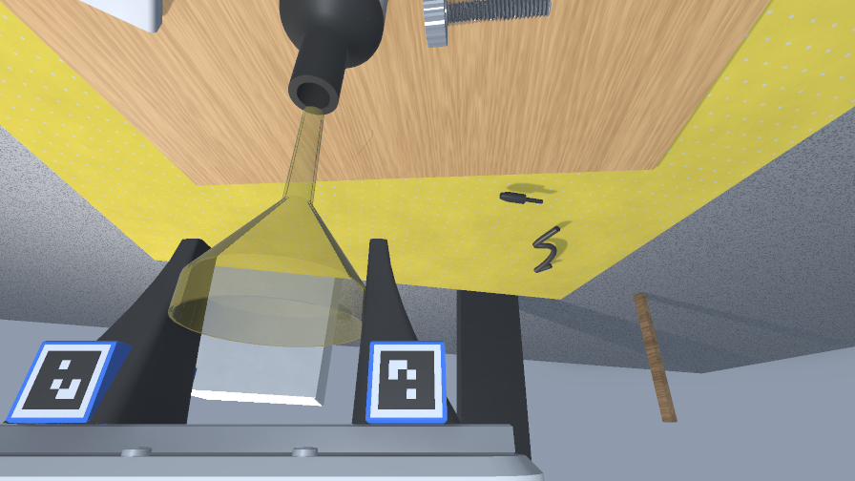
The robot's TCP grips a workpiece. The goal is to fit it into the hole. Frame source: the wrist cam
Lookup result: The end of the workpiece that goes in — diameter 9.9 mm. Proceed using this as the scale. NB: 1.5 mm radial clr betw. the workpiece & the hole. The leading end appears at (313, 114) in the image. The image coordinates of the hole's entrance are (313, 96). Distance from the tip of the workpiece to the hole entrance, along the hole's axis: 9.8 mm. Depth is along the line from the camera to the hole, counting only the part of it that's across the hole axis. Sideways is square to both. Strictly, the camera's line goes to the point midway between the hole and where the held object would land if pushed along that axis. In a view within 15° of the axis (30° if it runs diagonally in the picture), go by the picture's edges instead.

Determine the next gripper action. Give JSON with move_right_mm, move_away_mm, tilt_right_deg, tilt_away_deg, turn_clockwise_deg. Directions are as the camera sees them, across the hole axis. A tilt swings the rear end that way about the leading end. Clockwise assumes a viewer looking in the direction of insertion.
{"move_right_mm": -1.6, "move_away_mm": 0.8, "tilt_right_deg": -2, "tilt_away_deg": 1, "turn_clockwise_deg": 0}
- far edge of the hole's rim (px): (310, 107)
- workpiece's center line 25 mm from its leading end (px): (304, 166)
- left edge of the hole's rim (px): (296, 90)
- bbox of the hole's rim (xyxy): [296, 82, 330, 109]
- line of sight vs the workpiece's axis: 45.2 deg
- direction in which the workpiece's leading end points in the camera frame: [0.00, -0.88, 0.47]
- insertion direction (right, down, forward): [0.05, -0.88, 0.47]
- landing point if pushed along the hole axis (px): (318, 96)
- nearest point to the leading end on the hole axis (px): (309, 114)
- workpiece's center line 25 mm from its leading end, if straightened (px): (301, 166)
